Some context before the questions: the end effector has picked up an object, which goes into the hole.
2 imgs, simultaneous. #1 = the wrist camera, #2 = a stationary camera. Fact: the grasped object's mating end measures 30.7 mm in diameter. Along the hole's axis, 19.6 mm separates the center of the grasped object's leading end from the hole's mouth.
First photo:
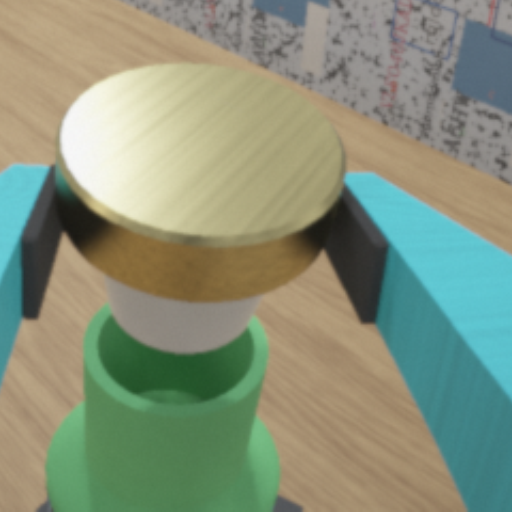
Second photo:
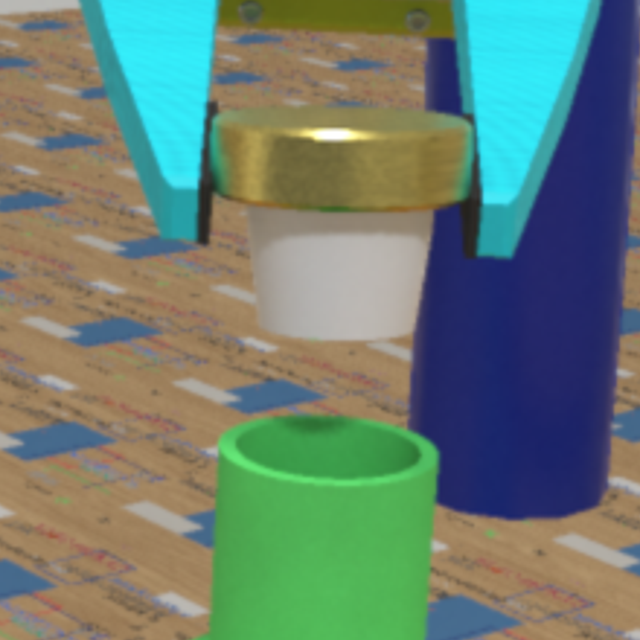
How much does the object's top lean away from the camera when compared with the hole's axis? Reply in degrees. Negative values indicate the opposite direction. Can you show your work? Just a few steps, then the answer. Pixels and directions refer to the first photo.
Lower end at (182, 294)
30 mm back along its center line: (200, 162)
If it were straight, that would be at (193, 151)
The difference has a component of 10.1 px closer to the camera
At about 3.58 px/mm, that's 10.1 / 3.58 = 2.8 mm
Its top leans asin(2.8 / 30) = 5° that way, so its lower end points farther from the camera
=> -5
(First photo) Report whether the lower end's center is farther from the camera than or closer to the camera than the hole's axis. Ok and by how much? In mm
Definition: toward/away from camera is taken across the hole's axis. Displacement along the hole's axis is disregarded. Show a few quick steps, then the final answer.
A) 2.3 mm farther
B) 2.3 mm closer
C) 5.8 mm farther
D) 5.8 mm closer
The first photo: lower end at (182, 294), hole at (176, 344)
The second photo: lower end at (336, 326), hole at (328, 448)
Let g be the gap along the axis, d the offset away from the first photo's camera, and s the offset to the right in the first photo
s ≈ 0.2 mm
In the first photo it looks 9.0 mm out along the axis: 0.68 g + 0.74 d = 9.0
In the second photo it looks 20.4 mm out along the axis: 0.95 g - 0.32 d + 0.02 s = 20.4
Solving: g = 19.5 mm, d = -5.8 mm
=> D
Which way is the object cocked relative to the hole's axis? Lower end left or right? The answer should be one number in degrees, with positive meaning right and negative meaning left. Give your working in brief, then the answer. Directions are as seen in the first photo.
Lower end at (182, 294)
30 mm back along its center line: (200, 162)
If it were straight, that would be at (193, 151)
The difference has a component of 6.8 px right
At about 6.62 px/mm, that's 6.8 / 6.62 = 1.0 mm
Its top leans asin(1.0 / 30) = 2° that way, so its lower end points left
=> -2
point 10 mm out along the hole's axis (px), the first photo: (179, 309)
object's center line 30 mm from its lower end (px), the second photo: (341, 147)
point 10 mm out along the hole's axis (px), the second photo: (331, 391)
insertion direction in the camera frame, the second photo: [-0.05, 0.96, 0.26]
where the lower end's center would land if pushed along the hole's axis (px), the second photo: (329, 437)
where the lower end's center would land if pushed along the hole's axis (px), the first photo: (175, 366)
